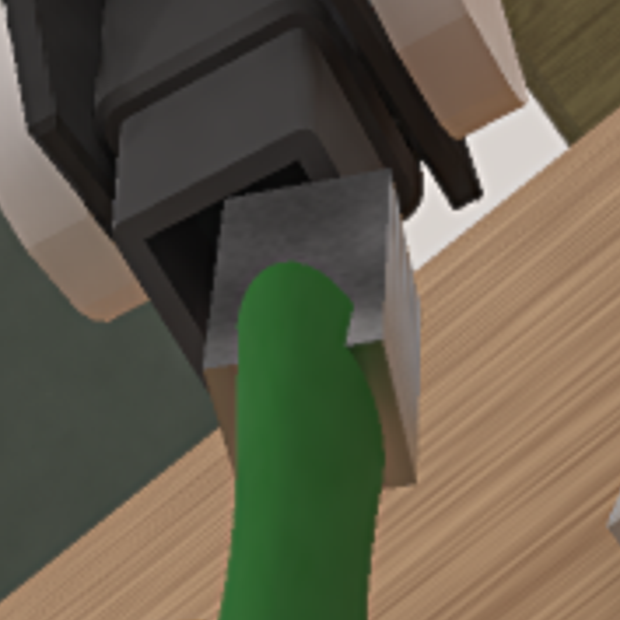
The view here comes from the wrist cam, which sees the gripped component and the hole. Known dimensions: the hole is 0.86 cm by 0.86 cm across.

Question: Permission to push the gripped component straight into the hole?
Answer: No. Tilt the gripped component's back end 4° right and 6° to the near side, pivoting on its tip. Turn it 15° counterclockwise, as seen from its back end. Shift the gripped component 3.1 mm left and 1.3 mm to the far side. Then guide it straight in.

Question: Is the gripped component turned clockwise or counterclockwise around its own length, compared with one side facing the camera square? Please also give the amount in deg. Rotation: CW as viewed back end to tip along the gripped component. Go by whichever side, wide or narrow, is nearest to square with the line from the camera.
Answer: counterclockwise, 16°
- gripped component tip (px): (324, 251)
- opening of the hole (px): (261, 270)
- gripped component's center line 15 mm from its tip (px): (310, 437)
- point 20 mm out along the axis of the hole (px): (266, 484)
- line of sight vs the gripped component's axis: 33°
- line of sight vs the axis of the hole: 27°
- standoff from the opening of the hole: 0.8 mm
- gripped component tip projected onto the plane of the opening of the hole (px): (324, 243)
